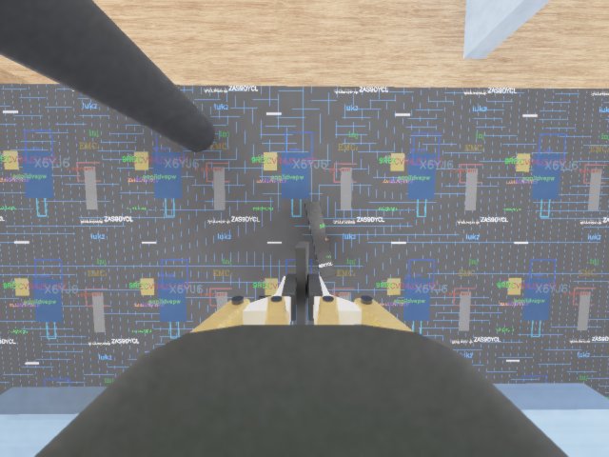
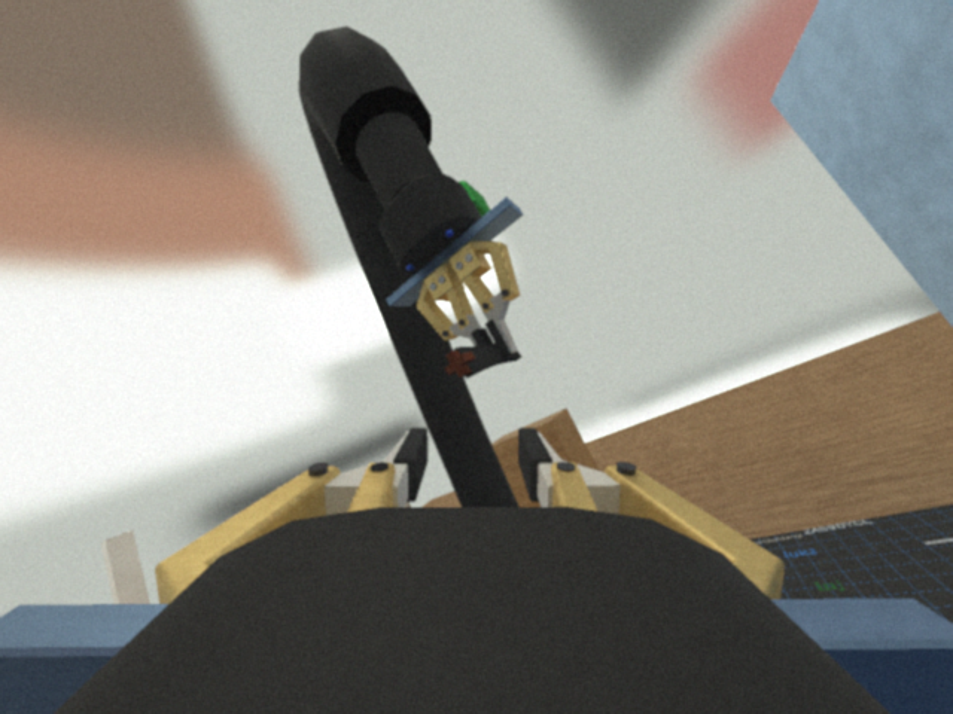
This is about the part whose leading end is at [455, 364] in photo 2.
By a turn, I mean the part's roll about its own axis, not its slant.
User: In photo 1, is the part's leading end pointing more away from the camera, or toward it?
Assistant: Away

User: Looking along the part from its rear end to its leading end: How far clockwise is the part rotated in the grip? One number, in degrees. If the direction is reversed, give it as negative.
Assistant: 7

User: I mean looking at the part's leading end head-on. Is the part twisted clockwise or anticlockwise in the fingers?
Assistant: Anticlockwise

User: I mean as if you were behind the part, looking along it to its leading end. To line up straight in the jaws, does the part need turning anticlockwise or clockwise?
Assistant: Anticlockwise
